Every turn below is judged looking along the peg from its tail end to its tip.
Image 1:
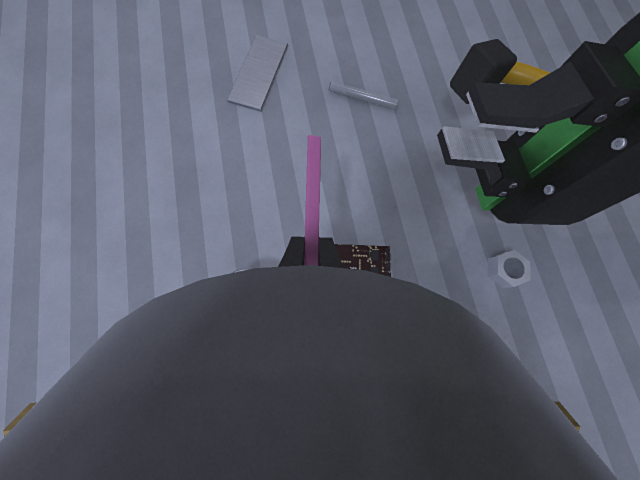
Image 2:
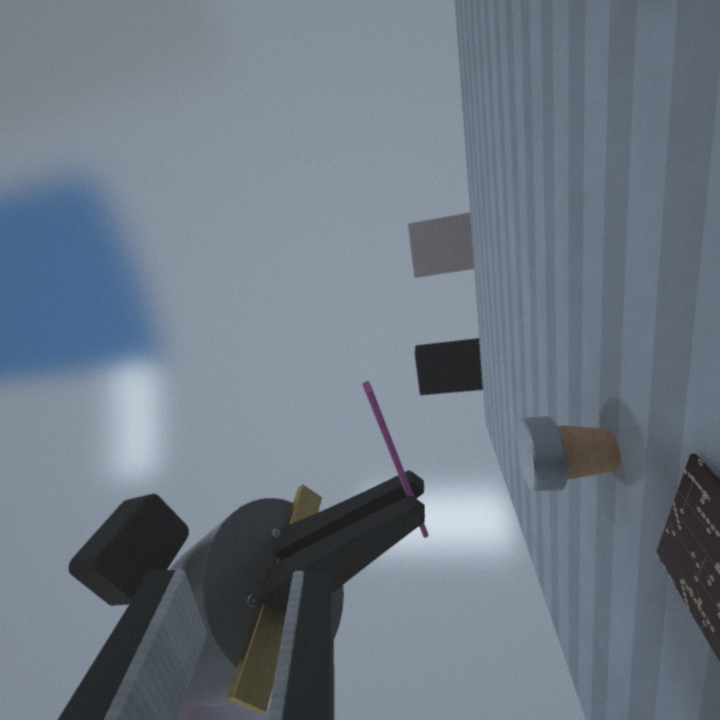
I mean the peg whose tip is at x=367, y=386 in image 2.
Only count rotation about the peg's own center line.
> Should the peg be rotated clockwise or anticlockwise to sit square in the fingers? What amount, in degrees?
18.0° anticlockwise
